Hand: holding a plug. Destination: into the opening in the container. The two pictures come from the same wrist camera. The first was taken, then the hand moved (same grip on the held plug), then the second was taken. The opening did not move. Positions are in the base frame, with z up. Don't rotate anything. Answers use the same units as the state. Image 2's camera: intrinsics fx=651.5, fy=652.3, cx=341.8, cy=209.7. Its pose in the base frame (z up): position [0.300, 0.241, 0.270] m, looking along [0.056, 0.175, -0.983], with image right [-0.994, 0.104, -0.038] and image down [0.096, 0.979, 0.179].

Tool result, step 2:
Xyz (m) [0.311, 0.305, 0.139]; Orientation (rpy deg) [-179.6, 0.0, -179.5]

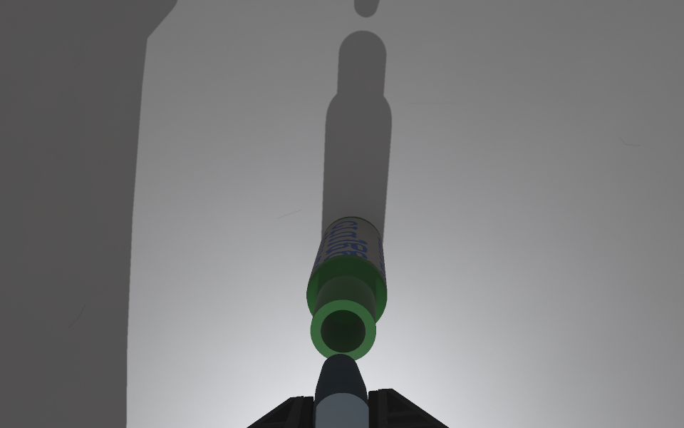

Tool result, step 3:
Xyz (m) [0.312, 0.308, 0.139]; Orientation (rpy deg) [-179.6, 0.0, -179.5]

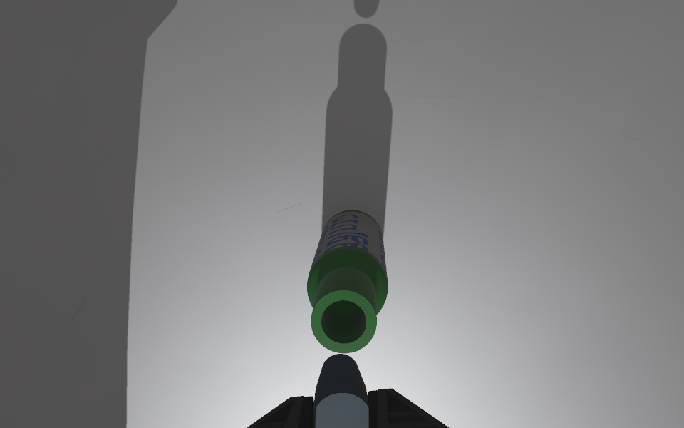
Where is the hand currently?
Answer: [0.312, 0.308, 0.139]

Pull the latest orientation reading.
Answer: [-179.6, 0.0, -179.5]
